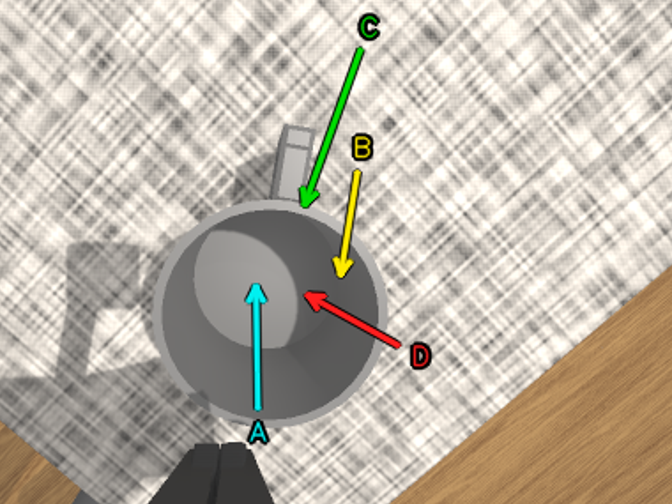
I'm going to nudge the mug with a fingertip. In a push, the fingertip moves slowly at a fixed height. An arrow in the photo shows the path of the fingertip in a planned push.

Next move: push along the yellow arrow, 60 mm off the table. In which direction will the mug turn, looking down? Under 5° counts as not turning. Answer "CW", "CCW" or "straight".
CW
